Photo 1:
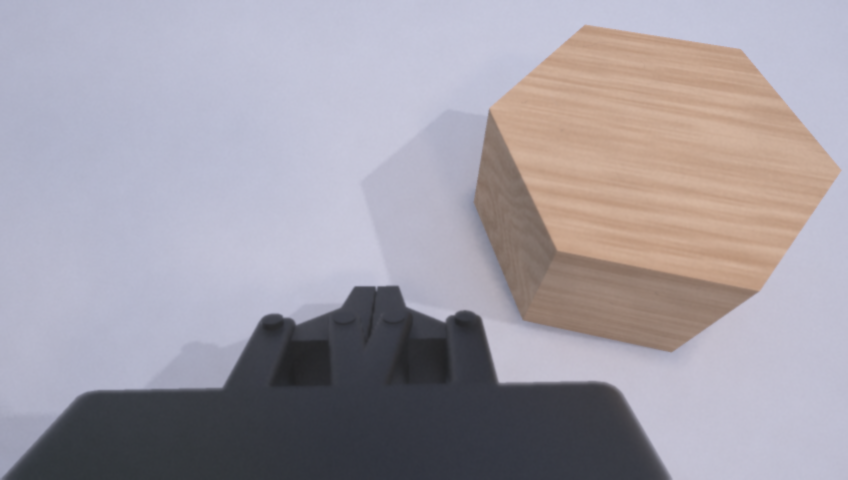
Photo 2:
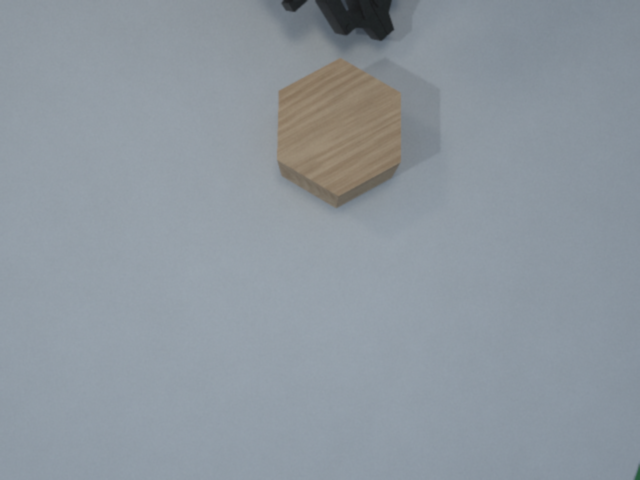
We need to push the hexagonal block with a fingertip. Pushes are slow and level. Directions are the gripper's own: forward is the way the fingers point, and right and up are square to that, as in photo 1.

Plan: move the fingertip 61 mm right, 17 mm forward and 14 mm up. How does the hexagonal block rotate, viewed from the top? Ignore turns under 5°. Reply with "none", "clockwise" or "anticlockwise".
anticlockwise

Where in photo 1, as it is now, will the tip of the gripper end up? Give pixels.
(603, 230)

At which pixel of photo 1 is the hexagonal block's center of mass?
(628, 188)

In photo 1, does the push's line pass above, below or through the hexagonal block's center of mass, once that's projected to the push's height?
Below it

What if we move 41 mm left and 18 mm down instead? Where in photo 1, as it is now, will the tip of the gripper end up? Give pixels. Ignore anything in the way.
(226, 372)
